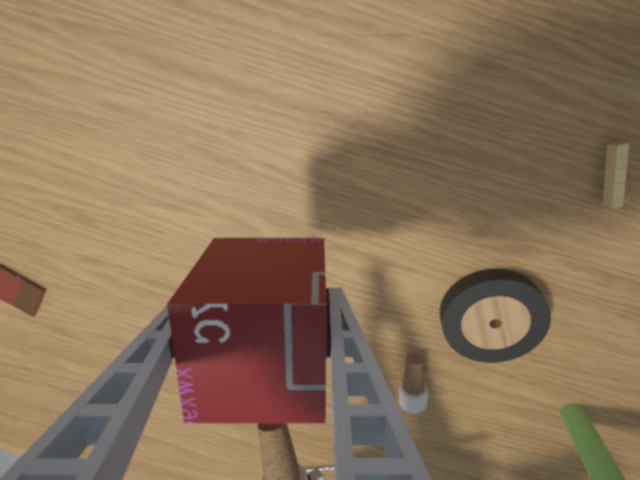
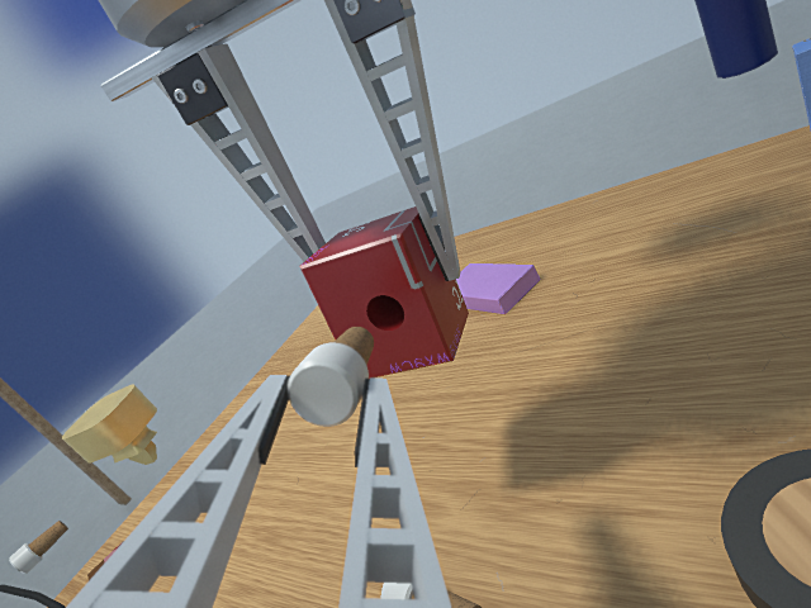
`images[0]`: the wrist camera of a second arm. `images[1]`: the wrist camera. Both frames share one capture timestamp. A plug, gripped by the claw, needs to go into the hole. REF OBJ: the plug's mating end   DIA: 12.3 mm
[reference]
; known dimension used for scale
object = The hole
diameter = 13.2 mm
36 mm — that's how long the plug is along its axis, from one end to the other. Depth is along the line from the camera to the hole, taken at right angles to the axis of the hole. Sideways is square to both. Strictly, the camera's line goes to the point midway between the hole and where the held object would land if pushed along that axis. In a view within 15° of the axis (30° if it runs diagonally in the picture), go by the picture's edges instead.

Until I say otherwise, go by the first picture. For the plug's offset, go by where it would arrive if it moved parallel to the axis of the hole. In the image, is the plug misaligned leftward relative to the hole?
Yes
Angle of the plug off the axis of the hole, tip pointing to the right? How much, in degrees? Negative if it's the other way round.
-7.7
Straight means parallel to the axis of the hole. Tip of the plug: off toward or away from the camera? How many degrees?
Away, 8.2°
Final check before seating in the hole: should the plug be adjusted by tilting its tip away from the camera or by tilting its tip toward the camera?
It should be adjusted by tilting its tip 8.2° toward the camera.
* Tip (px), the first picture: (271, 421)
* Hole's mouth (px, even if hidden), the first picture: (276, 370)
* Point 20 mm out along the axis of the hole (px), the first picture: (278, 418)
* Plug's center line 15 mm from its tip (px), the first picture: (279, 458)
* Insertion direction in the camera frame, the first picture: [0.00, -0.94, -0.34]
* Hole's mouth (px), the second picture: (385, 313)
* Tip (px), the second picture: (358, 342)
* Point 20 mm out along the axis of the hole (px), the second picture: (366, 342)
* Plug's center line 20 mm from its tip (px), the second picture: (339, 368)
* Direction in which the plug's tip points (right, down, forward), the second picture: [0.15, -0.28, 0.95]
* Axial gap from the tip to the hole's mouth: 20 mm
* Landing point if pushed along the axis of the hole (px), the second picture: (378, 312)
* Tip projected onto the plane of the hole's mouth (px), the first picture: (269, 372)
